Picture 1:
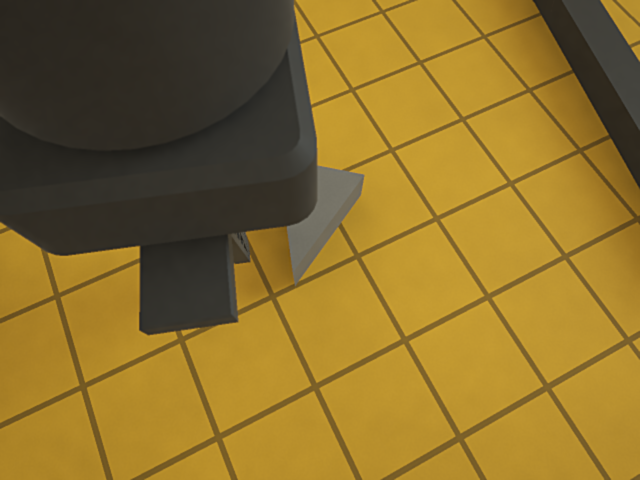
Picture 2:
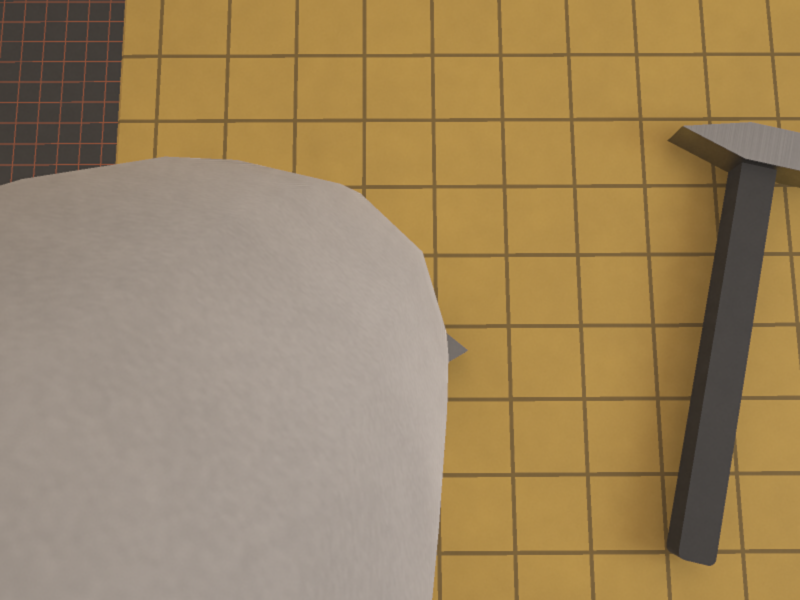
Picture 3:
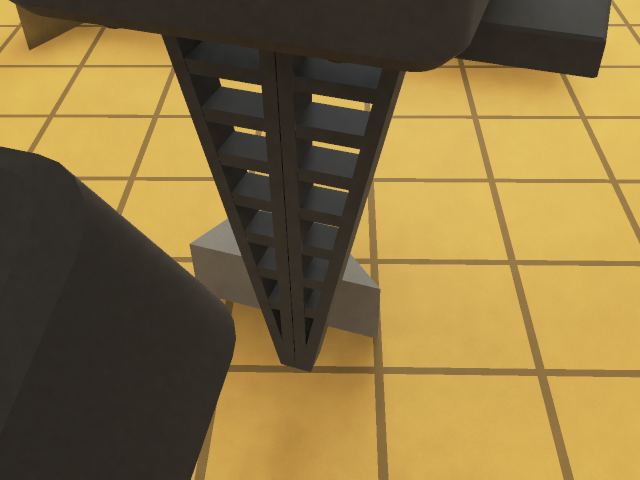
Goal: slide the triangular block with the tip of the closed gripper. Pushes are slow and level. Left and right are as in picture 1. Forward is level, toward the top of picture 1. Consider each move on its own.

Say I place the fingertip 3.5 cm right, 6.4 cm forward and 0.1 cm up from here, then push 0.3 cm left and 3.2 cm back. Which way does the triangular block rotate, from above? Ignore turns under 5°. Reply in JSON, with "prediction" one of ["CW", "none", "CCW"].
{"prediction": "none"}

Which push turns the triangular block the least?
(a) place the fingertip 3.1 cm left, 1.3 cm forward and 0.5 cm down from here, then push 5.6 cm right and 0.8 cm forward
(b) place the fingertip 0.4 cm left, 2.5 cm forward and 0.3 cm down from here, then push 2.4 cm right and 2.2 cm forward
(a)

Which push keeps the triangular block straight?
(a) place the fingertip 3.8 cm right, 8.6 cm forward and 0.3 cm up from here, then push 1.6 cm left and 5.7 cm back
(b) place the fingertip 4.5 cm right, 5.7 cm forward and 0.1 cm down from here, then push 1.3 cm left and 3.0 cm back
(b)

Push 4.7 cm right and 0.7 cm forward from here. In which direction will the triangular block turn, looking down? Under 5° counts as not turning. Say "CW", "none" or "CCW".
CCW

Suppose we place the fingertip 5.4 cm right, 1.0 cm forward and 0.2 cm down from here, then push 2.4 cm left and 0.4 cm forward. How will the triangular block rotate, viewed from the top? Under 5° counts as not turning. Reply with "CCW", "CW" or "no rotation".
CW

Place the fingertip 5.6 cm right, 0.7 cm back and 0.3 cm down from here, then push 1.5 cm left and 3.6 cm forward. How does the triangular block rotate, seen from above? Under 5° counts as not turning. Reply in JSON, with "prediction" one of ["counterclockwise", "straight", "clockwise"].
{"prediction": "counterclockwise"}
